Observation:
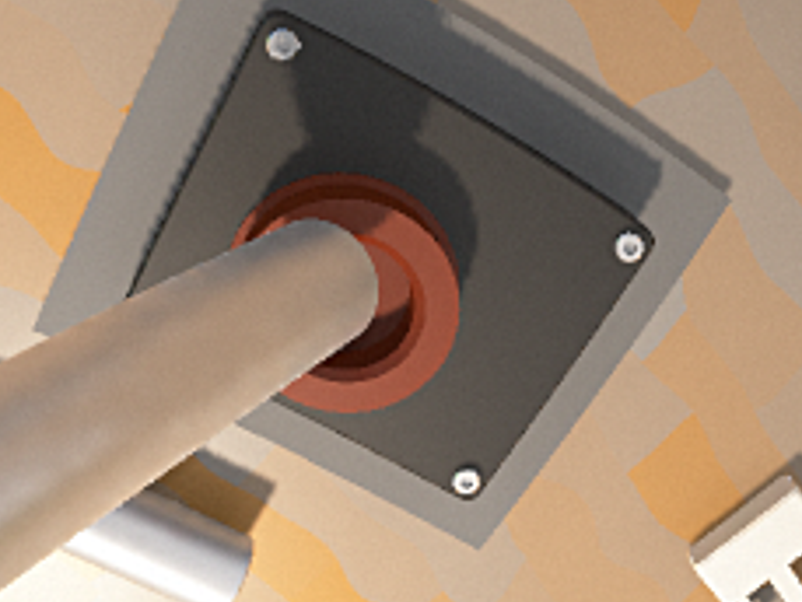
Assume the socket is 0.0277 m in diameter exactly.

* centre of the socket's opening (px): (345, 309)
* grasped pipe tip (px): (318, 282)
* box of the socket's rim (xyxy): [275, 243, 415, 373]
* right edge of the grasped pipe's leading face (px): (378, 284)
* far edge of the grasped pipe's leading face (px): (323, 343)
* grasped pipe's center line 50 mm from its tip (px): (159, 374)
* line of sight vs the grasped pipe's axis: 31.1°
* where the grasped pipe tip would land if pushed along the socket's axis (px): (315, 254)
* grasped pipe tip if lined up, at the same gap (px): (350, 342)

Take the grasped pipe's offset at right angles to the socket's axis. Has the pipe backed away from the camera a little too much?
No

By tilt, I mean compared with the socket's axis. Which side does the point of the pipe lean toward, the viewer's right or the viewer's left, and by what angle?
The viewer's right, 27.5°

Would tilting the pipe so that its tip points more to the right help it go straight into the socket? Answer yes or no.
no

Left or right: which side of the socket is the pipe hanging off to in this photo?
left
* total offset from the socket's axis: 12.8 mm
